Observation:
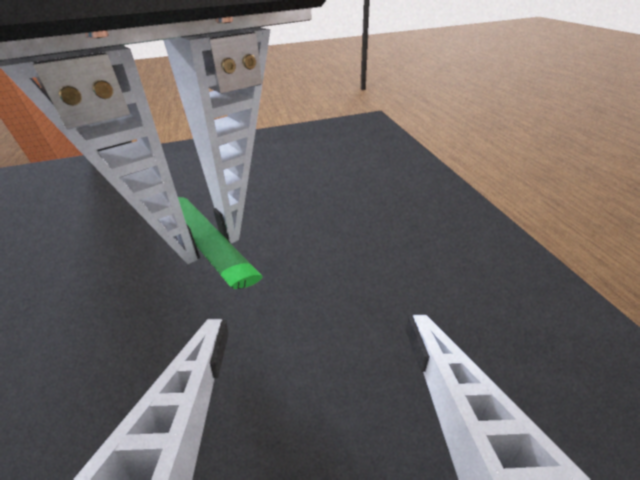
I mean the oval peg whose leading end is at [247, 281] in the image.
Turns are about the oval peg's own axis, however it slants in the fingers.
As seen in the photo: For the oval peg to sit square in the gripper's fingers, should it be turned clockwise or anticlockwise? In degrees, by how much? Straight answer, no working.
16° anticlockwise
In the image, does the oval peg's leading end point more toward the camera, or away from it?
Toward
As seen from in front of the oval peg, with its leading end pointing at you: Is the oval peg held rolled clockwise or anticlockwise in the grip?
Clockwise
